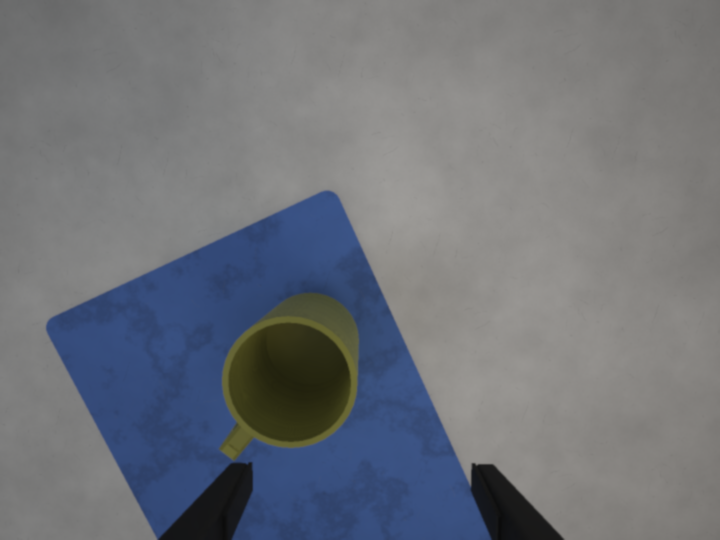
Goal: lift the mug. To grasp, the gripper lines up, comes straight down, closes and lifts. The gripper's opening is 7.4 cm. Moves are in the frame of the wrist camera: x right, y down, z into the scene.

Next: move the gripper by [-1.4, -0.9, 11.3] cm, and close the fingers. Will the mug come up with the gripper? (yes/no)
yes

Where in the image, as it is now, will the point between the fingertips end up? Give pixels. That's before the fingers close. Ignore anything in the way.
[339, 366]

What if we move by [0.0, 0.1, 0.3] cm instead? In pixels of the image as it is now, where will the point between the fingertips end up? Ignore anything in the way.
[361, 473]

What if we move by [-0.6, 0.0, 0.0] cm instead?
[344, 476]

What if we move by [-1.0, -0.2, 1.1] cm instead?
[334, 455]

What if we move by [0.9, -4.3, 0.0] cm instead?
[388, 348]
